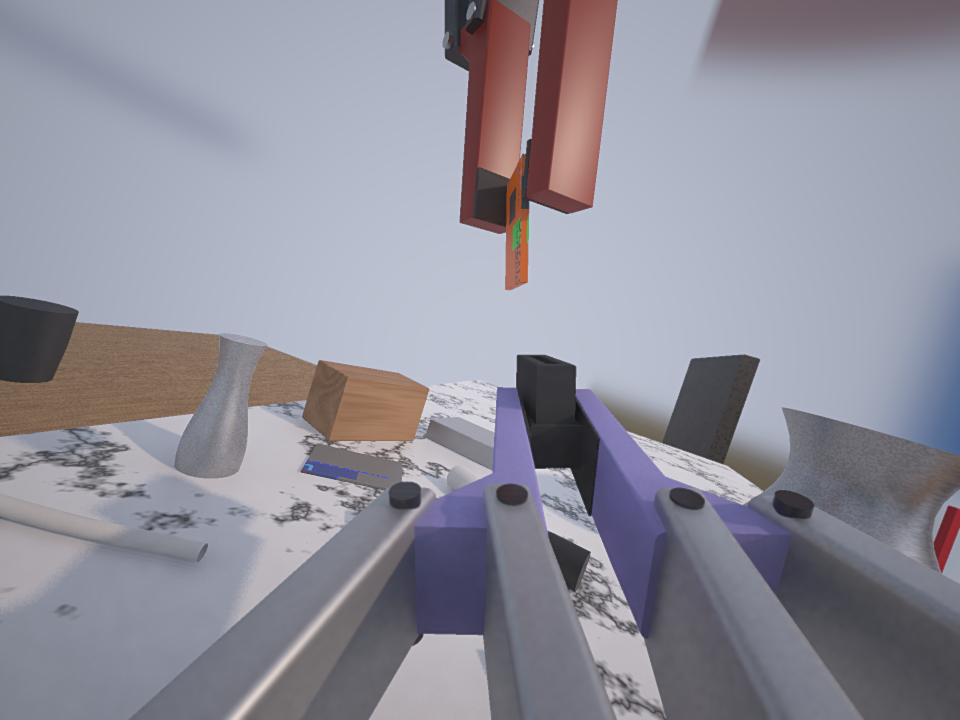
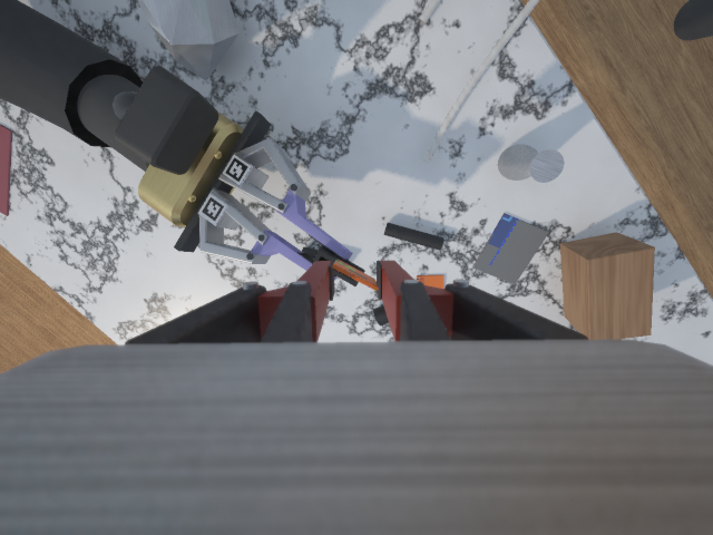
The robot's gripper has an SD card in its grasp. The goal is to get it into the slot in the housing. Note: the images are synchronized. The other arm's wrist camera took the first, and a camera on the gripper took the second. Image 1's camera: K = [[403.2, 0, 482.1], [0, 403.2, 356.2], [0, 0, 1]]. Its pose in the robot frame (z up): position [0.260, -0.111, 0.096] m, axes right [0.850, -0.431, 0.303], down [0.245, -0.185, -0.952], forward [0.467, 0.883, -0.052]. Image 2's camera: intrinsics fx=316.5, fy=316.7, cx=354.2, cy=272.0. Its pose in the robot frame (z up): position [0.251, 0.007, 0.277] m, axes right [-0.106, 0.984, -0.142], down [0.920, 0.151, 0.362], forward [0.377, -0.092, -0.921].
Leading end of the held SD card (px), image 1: (515, 286)
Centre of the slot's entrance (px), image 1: (542, 358)
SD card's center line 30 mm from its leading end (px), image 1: (517, 178)
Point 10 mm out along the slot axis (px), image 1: (543, 321)
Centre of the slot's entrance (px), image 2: (337, 268)
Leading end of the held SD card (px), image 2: (355, 270)
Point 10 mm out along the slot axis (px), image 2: (336, 270)
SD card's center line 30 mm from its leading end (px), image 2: (355, 277)
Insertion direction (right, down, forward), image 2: [0.00, -0.11, 0.99]
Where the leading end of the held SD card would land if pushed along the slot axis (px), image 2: (355, 267)
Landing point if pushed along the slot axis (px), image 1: (514, 355)
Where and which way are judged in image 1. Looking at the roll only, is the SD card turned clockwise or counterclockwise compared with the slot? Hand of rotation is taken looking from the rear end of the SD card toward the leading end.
Counterclockwise
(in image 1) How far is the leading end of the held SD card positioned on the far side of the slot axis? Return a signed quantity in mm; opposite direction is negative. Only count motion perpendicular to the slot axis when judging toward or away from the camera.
8.1
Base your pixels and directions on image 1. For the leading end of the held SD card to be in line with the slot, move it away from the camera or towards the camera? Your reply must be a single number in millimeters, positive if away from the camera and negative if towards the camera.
-8.1
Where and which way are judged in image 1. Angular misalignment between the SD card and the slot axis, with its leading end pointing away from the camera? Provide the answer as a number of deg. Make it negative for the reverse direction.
0.0
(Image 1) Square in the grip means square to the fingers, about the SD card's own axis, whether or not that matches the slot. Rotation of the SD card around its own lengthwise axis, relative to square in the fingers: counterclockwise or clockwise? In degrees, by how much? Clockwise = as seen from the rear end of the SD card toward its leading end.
Clockwise, 28.6 degrees
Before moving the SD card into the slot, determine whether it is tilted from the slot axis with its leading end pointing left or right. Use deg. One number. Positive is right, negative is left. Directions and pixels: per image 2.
0.0
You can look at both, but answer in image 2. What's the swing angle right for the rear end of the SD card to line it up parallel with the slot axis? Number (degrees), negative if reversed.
0.0
